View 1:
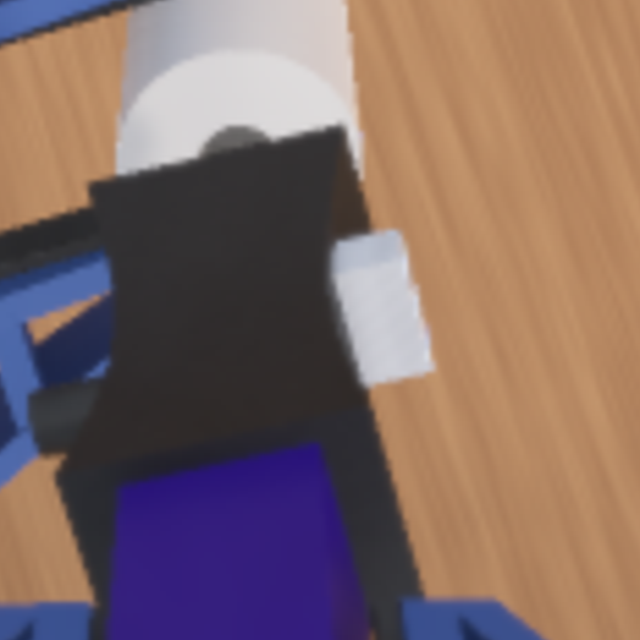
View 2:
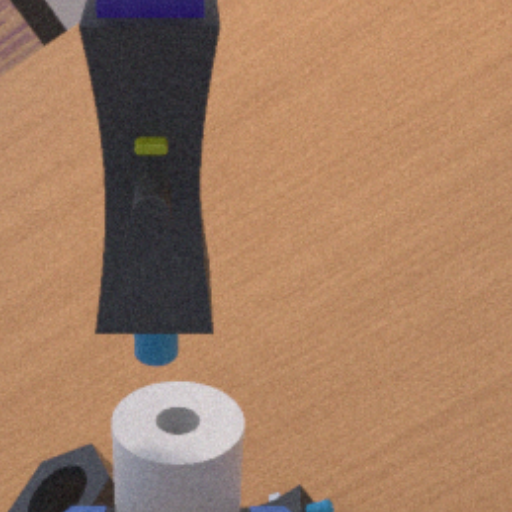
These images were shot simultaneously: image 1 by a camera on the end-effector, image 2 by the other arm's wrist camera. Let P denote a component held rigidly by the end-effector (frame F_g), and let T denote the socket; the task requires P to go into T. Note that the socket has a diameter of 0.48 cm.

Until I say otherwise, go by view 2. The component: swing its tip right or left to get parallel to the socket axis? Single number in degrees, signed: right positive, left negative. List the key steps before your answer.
Tip at [156, 354]
30 mm back along its center line: [152, 66]
If it were straight, that would be at [152, 66]
The difference has a component of 0.0 px left
At about 11.59 px/mm, that's 0.0 / 11.59 = 0.0 mm
Its back end leans asin(0.0 / 30) = 0° that way
Answer: 0
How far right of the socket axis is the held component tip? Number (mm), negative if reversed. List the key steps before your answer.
Tip at [156, 354], socket at [177, 420]
Gap along the axis ≈ 8.1 mm
Pushed straight in, it lands at [157, 417]
Its miss has a component of 20.6 px left
Scale that way ≈ 9.41 px/mm
Offset = 20.6 / 9.41 = 2.2 mm
Answer: -2.2
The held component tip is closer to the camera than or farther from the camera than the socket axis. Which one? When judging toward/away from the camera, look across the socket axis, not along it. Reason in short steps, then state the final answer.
View 2: tip at [156, 354], socket at [177, 420]
View 1: tip at [240, 188], socket at [239, 162]
Let g be the gap along the axis, d the offset away from view 2's camera, and s the offset to the right in view 2
s ≈ -2.2 mm
In view 2 it looks 6.7 mm out along the axis: 0.79 g + 0.62 d + 0.01 s = 6.7
In view 1 it looks 0.0 mm across the axis (right is positive): 0.97 d + 0.25 s = 0.0
Solving: g = 8.1 mm, d = 0.6 mm
Answer: Farther
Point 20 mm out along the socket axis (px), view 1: [241, 329]
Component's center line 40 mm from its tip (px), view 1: [245, 610]
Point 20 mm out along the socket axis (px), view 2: [177, 254]
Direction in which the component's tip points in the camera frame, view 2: [0.00, 0.85, 0.52]
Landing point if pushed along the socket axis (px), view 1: [239, 126]
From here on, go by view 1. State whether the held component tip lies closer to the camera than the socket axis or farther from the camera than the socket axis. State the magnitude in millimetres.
Closer, 2.3 mm
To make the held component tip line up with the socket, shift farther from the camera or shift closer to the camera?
Farther
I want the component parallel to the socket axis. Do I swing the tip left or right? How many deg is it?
0°
